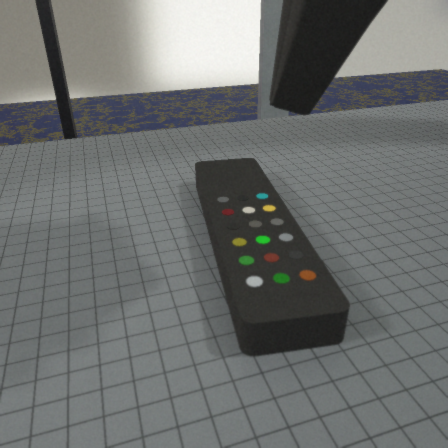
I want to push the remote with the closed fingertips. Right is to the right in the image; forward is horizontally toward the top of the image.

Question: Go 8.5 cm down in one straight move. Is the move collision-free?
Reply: No
